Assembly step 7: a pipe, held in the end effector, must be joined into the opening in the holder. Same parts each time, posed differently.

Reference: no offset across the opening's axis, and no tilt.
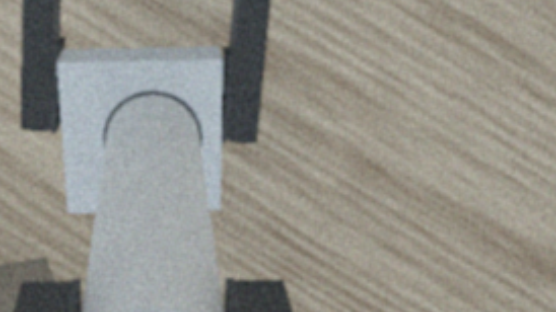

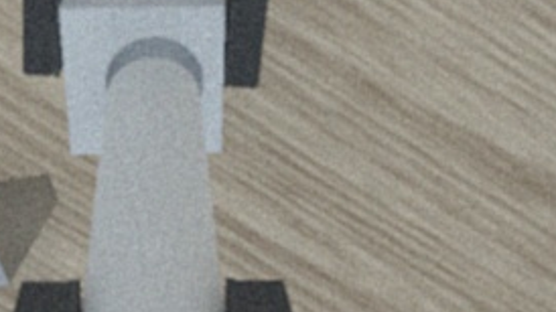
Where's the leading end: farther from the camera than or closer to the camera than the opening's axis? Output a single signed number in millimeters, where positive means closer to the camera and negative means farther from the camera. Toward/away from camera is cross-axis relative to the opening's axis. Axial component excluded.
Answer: -0.9

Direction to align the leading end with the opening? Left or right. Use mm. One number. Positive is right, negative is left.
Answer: 0.5

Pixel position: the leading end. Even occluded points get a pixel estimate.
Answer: [153, 100]

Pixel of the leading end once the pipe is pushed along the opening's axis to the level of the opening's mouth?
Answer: [153, 85]

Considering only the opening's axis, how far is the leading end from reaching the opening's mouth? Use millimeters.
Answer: 10.8 mm

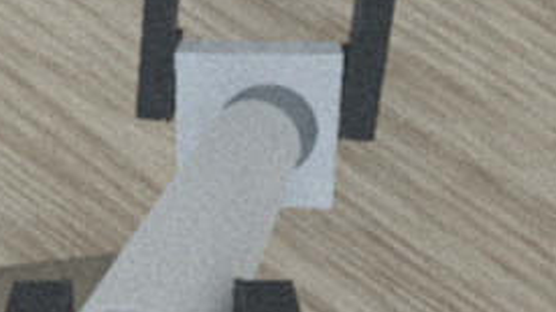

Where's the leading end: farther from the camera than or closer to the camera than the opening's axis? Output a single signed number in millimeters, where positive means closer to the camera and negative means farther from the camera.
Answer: -2.5

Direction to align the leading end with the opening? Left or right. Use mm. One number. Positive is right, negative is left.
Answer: 4.3

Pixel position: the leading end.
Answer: [253, 144]

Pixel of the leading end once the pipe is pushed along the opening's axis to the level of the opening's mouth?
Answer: [253, 139]

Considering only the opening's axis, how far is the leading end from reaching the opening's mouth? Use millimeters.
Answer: 3.9 mm

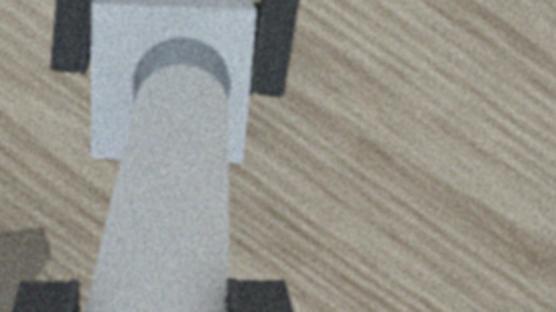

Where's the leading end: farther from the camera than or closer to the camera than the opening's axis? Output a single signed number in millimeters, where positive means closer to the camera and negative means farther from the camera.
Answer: -4.3

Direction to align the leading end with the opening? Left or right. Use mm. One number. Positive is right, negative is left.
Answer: 0.7

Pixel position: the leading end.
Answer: [181, 108]

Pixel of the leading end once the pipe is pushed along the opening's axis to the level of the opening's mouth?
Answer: [180, 98]

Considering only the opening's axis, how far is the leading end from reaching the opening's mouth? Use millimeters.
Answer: 9.3 mm
